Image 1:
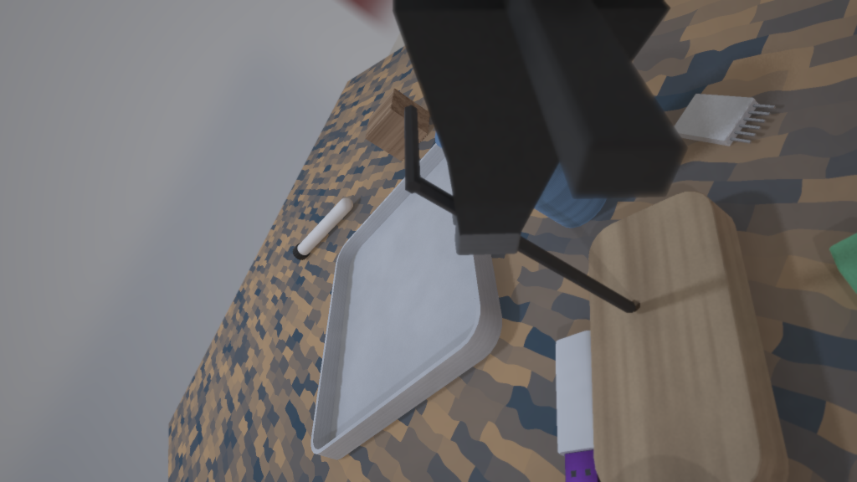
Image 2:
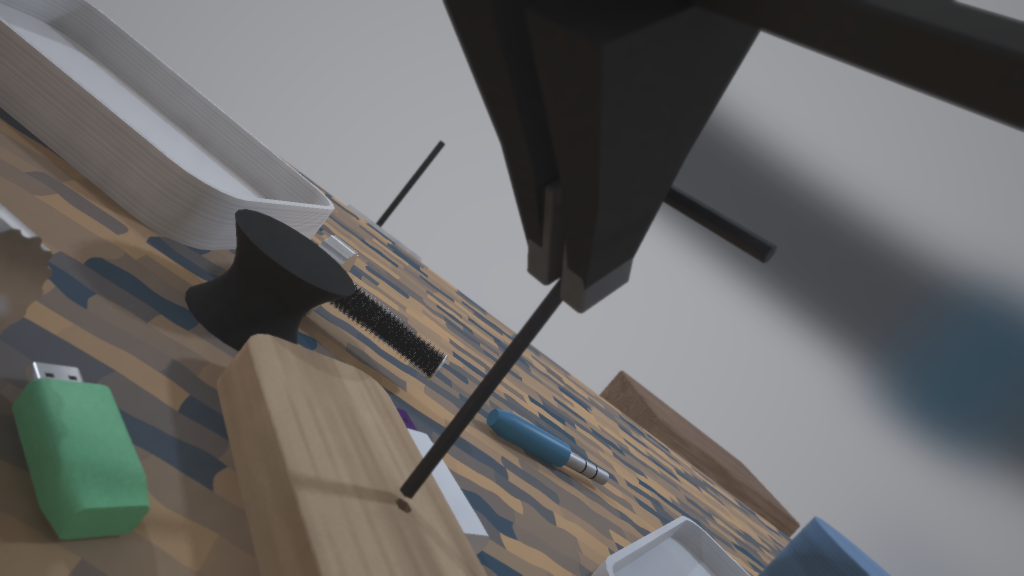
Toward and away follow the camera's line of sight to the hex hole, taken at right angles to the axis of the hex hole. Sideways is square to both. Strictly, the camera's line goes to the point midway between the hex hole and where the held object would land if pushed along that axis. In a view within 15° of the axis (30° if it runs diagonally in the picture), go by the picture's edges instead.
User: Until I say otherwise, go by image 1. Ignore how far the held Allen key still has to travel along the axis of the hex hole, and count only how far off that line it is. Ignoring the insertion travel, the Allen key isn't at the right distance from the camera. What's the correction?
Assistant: Move it farther from the camera.
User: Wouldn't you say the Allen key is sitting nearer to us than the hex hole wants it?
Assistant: Yes
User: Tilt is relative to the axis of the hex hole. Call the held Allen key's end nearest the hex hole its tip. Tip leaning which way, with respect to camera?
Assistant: Away from the camera.
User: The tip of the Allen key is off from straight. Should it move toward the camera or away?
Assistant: toward
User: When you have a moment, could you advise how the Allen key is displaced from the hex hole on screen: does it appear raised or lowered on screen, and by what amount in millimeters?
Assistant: Lowered, 1 mm
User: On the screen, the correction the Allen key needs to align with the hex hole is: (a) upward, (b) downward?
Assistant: (a) upward
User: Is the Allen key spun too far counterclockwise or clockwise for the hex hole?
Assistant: Counterclockwise
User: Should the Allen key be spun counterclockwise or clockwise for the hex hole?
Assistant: Clockwise
